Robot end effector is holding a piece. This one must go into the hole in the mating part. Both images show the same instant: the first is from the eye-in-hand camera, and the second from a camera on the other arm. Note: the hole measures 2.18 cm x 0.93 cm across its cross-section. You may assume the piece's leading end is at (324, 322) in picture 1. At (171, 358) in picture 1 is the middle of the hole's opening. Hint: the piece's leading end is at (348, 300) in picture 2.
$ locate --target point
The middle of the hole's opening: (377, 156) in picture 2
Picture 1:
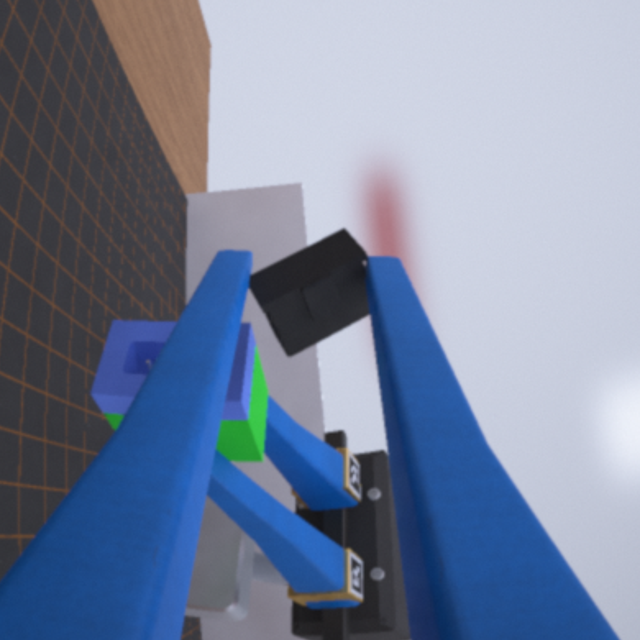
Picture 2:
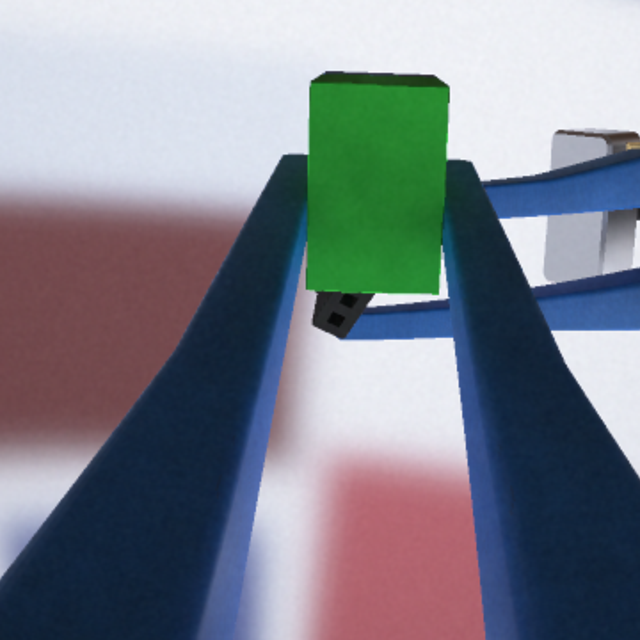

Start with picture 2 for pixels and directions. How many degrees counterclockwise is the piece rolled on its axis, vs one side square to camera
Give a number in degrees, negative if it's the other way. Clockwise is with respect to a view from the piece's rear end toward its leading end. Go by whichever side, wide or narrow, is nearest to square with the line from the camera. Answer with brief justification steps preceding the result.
Across its leading end, its midline runs from (331, 292) to (365, 308)
Square to the camera, that would run from (329, 298) to (368, 302)
So it's rolled about 24° counterclockwise
=> +24

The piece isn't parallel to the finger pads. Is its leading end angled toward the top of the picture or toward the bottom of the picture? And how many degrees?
Hard to tell from this view: somewhere between 5 degrees down and 38 degrees down. I'd look again from closer, or from another side.

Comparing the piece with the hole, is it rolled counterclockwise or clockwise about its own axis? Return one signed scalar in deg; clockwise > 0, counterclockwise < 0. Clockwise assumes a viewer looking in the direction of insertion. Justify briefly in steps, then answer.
Across its leading end, its midline runs from (331, 292) to (365, 308)
Matched to the hole, that would run from (329, 299) to (368, 301)
So it's rolled about 27° counterclockwise
=> -27

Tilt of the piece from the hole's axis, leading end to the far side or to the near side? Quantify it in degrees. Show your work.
Leading end at (348, 300)
10 mm back along its center line: (350, 278)
If it were straight, that would be at (350, 284)
The difference has a component of 5.7 px to the near side
At about 3.87 px/mm, that's 5.7 / 3.87 = 1.5 mm
Its rear end leans asin(1.5 / 10) = 9° that way, so its leading end points to the far side
=> 9 degrees to the far side

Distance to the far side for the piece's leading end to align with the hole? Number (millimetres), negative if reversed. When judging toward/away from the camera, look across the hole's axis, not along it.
-34.4

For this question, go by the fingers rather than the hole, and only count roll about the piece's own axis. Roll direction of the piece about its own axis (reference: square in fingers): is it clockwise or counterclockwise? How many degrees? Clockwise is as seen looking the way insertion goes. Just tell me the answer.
27 degrees counterclockwise

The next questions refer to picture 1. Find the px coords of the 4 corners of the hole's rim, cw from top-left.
(130, 340), (221, 343), (216, 377), (121, 373)

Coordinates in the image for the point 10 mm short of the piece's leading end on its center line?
(313, 292)

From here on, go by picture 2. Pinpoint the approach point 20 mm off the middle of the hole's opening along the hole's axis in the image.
(377, 140)

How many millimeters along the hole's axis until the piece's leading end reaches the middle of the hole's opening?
6.2 mm

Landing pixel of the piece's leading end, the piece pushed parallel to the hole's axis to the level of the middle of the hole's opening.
(347, 311)

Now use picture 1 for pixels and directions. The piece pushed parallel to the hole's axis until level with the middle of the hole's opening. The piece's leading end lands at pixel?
(326, 339)
